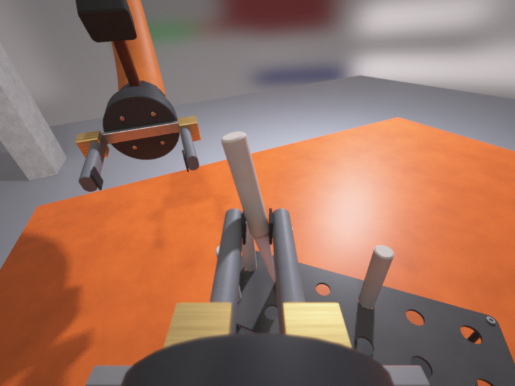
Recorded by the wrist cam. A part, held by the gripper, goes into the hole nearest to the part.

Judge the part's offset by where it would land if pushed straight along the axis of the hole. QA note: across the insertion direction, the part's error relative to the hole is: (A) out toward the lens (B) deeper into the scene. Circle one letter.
B

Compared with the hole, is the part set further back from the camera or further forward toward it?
Further back

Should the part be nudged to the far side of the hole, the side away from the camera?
No

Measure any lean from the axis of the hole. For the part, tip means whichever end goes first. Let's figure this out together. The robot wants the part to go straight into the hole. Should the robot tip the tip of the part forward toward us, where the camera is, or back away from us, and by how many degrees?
Back away from us, 2 degrees.

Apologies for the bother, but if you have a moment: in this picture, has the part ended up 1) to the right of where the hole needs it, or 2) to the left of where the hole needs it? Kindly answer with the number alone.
1

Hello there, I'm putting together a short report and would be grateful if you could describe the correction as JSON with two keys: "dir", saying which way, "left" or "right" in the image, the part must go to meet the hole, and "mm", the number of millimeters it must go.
{"dir": "left", "mm": 2.9}

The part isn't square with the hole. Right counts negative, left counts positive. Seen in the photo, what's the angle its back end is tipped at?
9°

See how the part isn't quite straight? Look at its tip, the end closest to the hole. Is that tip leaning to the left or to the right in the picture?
Right
